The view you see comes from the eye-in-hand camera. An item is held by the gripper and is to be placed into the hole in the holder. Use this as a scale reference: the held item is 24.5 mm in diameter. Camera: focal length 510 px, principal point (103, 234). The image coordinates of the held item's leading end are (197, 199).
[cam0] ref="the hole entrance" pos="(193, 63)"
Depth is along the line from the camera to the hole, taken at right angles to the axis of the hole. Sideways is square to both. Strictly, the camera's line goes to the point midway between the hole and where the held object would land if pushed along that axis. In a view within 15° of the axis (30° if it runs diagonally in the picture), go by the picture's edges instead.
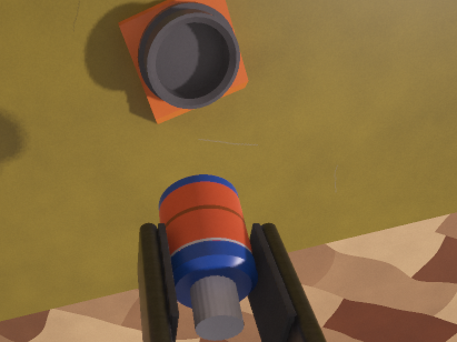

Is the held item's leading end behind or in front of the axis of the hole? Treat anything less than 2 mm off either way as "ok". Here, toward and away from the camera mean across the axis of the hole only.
behind
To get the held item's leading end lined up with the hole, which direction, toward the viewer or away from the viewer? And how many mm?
toward, 25.9 mm
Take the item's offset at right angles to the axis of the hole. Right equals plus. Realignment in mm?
20.7 mm
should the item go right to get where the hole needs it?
yes
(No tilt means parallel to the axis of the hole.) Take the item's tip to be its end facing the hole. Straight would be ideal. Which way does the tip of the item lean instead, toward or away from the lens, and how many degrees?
Toward the lens, 16°
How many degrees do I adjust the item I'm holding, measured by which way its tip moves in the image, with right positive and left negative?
-11°
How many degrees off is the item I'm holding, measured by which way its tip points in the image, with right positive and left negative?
11°
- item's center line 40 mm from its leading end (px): (215, 307)
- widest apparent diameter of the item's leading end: 67 px
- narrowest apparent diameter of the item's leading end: 46 px
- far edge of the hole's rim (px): (210, 94)
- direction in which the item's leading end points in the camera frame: [0.00, -0.75, 0.66]
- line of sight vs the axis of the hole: 15°
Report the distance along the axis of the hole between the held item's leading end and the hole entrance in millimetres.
Can't tell exactly when looking along the axis: roughly 40 to 60 mm. A look from the side would help.
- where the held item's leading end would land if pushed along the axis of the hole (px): (177, 151)
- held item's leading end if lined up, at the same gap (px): (219, 93)
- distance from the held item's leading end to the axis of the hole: 33.2 mm
